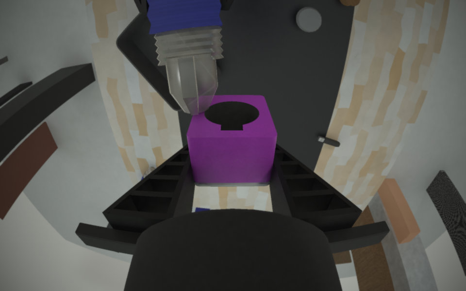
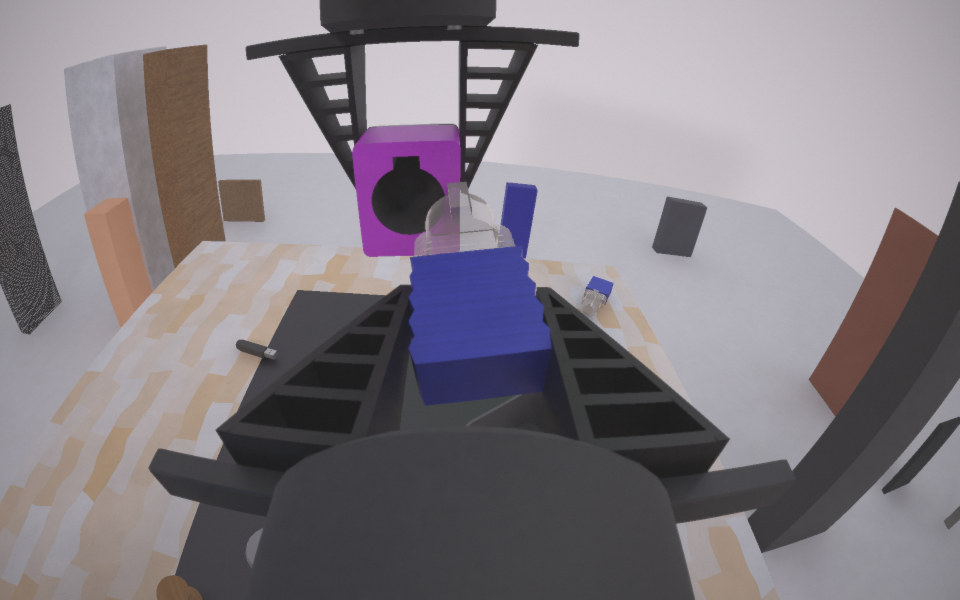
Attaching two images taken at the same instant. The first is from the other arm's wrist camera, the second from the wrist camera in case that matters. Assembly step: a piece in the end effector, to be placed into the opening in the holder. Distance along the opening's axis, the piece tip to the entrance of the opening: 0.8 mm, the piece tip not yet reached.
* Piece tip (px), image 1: (196, 108)
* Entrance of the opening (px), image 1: (231, 112)
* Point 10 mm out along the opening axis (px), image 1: (231, 93)
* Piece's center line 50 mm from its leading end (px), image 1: (185, 10)
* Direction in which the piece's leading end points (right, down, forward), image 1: [0.05, 0.86, 0.51]
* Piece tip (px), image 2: (457, 208)
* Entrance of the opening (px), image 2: (408, 201)
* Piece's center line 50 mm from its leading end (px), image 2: (471, 294)
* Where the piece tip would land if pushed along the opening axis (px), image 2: (457, 207)
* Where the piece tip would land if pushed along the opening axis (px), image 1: (196, 110)
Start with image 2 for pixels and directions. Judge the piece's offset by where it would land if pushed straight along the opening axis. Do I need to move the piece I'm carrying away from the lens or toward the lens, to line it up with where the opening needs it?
I need to move it toward the lens.
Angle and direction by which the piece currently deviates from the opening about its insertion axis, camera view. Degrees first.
4.1° counterclockwise
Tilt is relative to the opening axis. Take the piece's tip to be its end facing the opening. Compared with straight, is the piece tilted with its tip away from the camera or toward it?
It's tilted with its tip toward the camera.
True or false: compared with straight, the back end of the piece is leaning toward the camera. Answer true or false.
false
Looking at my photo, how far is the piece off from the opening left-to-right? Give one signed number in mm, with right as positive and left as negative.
+18.5 mm
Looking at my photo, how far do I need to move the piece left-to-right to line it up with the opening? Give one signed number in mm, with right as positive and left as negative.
-18.5 mm
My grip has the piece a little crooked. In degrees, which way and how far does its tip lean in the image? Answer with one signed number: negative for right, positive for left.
3.4°
